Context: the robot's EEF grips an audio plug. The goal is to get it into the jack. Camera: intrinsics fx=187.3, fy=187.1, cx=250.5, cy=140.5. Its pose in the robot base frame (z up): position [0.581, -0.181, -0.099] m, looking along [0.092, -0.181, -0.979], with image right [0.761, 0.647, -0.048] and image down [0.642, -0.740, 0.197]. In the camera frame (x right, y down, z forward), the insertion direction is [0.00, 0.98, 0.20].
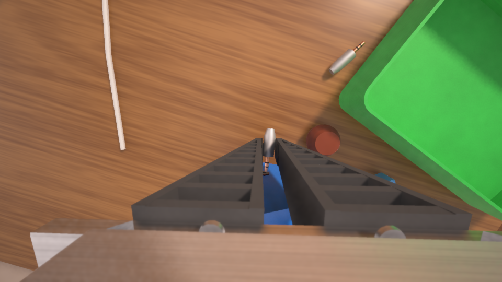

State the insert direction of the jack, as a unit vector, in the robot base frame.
[0.65, -0.76, 0.00]

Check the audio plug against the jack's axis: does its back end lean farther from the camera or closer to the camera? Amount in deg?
8 degrees farther

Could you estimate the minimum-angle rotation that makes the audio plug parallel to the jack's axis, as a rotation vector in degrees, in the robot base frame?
[6, 5, 5]

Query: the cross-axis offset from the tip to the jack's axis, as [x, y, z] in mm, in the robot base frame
[-1.3, -1.1, -1.6]

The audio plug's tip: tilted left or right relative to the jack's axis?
Left

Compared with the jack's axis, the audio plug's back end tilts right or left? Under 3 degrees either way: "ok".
Right

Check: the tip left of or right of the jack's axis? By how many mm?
1.8 mm right

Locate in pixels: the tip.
(266, 171)

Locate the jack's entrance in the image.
(263, 172)

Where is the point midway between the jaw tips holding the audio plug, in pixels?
(268, 147)

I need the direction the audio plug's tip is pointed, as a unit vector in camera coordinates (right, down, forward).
[-0.10, 0.99, 0.06]

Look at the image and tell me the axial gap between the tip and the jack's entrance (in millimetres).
1.3

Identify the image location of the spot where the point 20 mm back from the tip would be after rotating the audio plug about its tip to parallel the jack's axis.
(266, 149)

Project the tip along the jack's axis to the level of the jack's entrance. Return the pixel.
(266, 173)
